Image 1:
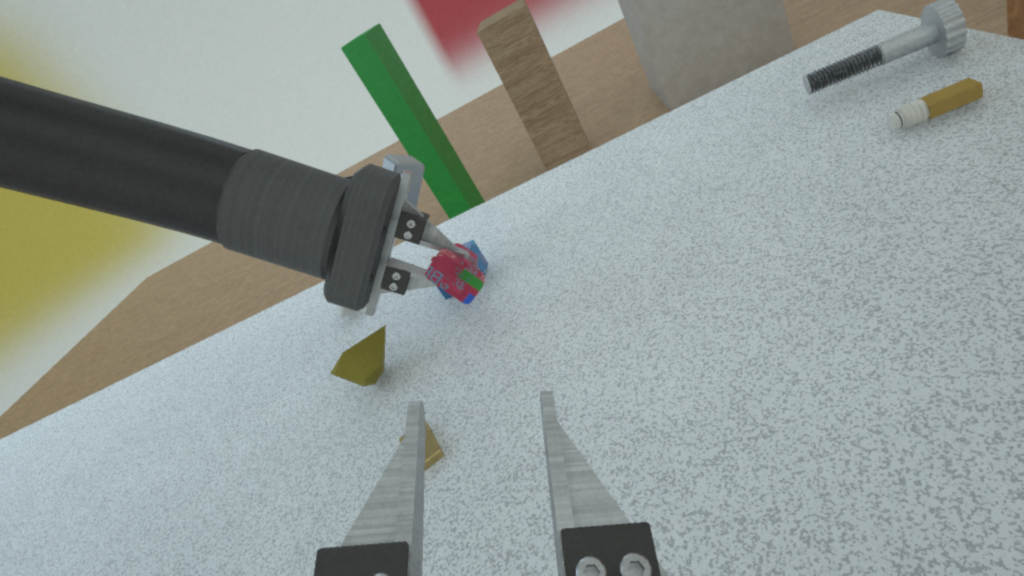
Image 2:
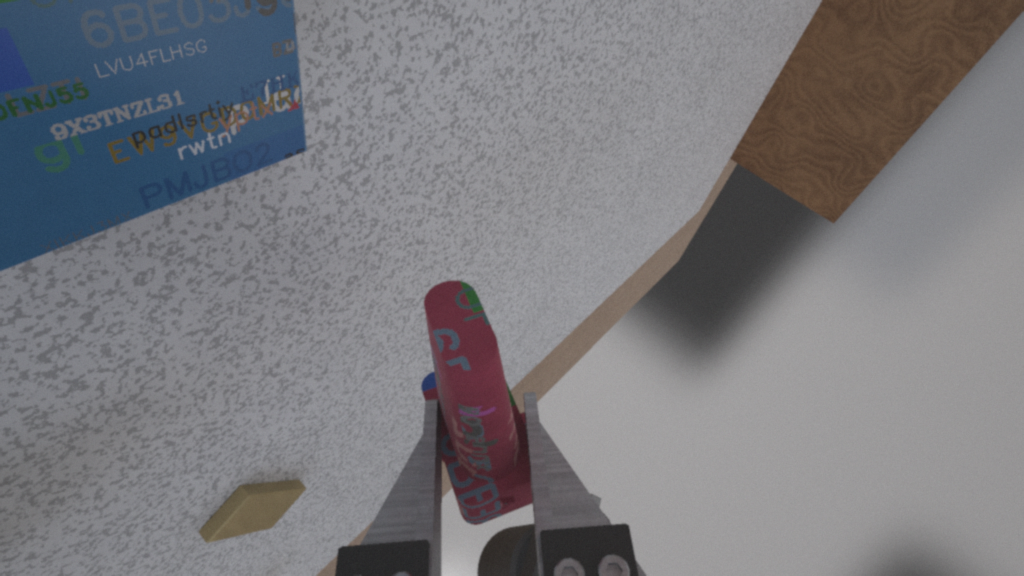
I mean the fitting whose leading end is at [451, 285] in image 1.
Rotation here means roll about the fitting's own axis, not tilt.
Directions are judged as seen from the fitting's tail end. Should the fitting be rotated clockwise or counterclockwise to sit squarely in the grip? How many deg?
17 deg clockwise
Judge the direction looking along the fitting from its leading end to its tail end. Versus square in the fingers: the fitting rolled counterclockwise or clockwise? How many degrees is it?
17 deg clockwise
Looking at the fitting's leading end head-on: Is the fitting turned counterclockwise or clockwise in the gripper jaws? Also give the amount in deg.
17 deg clockwise
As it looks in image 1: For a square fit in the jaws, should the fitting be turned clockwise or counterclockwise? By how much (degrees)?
17 deg counterclockwise
